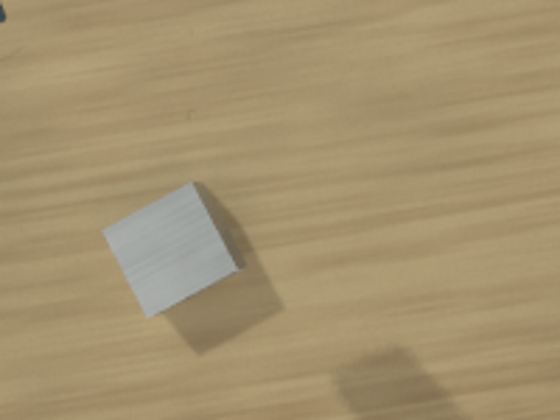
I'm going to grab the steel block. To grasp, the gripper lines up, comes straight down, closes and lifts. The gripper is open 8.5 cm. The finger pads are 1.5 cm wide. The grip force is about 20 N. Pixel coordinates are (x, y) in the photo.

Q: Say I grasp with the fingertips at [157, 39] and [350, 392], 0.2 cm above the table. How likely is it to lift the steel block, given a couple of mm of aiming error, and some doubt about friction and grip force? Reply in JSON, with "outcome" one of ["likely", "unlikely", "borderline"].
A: {"outcome": "borderline"}
